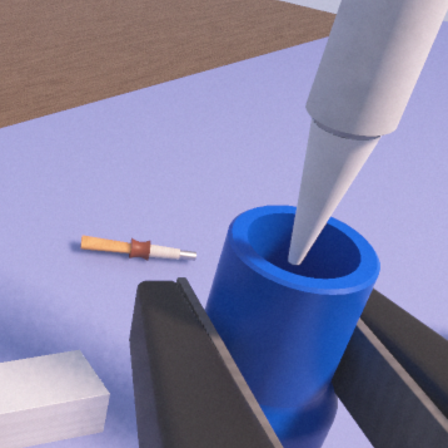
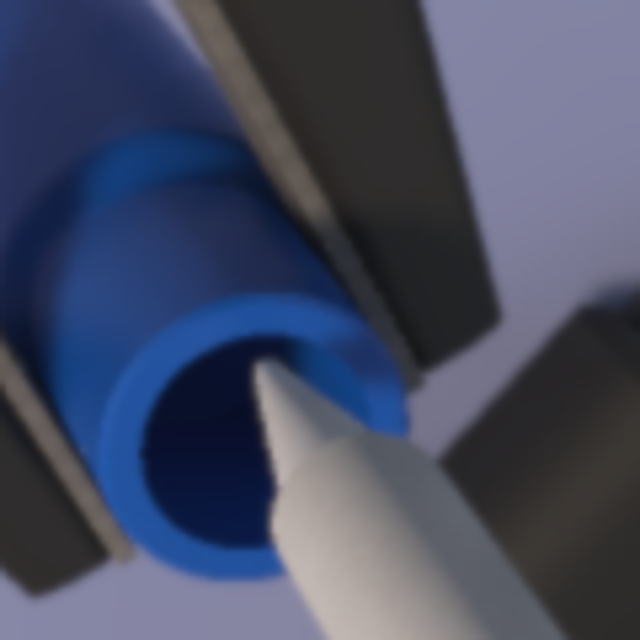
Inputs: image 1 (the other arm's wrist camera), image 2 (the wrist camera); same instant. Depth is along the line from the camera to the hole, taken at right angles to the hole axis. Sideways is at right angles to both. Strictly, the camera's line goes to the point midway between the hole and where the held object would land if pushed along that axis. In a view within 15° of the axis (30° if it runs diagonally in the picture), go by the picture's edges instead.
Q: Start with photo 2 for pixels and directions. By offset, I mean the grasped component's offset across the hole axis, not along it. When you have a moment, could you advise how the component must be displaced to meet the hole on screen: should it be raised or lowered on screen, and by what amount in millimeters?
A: Lowered, 3.9 mm
